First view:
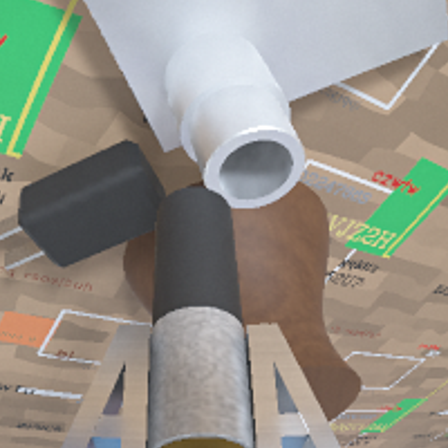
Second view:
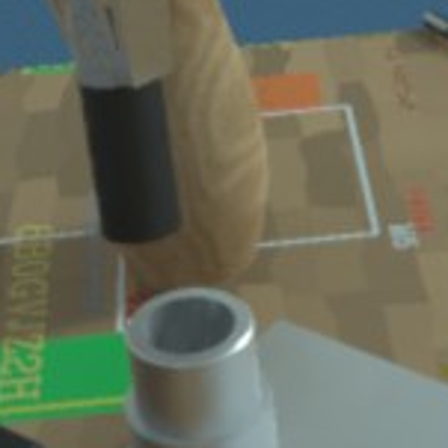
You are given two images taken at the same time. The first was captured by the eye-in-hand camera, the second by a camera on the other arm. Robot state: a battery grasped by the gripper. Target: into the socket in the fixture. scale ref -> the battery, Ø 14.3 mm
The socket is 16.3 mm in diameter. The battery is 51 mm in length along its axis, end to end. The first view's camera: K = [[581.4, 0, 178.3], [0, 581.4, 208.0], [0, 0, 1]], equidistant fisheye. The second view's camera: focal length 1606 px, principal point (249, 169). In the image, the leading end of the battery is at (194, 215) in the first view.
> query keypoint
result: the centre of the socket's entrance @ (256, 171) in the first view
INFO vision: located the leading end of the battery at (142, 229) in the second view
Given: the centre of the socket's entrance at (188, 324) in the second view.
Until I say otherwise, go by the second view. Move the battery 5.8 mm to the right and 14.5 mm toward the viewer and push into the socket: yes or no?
No. Tilt the battery's back end 11.3 deg toward the viewer, pivoting on its leading end. Then make that move, and guide it straight in.
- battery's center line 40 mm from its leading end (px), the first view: (199, 397)
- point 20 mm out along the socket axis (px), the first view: (286, 239)
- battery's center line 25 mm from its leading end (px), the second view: (122, 95)
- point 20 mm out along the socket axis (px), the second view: (176, 228)
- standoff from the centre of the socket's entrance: 11.2 mm
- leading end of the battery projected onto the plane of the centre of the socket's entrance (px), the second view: (149, 281)
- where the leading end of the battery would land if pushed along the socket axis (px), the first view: (183, 177)
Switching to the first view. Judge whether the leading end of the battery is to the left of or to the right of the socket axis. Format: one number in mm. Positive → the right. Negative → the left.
-14.6
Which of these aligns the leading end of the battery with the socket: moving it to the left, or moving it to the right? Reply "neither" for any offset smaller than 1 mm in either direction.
right
